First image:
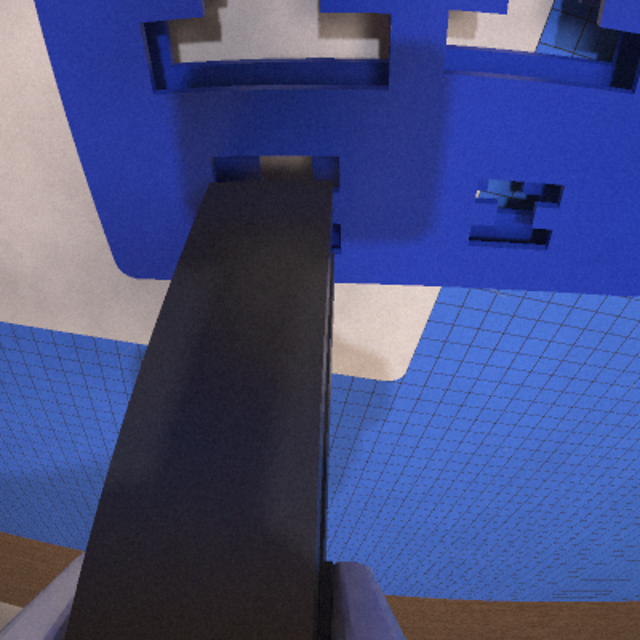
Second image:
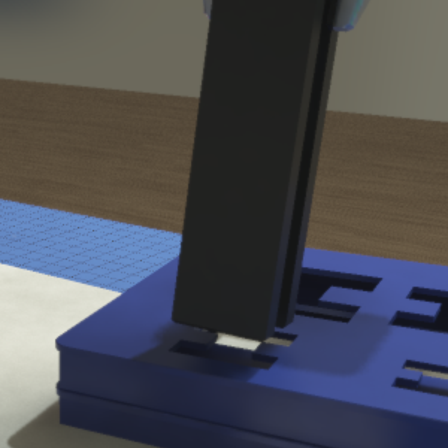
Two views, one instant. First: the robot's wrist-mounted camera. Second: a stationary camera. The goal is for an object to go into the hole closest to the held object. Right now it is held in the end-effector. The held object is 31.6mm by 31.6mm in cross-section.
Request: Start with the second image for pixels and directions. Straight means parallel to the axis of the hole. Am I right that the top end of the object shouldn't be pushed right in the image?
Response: Yes

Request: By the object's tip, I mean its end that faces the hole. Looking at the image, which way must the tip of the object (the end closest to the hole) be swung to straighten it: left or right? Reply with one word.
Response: right

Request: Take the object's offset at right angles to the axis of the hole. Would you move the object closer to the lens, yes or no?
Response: No

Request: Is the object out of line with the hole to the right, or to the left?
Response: left

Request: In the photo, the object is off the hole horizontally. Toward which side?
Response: The left side

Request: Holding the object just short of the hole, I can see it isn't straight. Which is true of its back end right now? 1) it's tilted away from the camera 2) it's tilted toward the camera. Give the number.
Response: 1

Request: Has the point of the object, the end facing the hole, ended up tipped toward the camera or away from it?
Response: Toward the camera
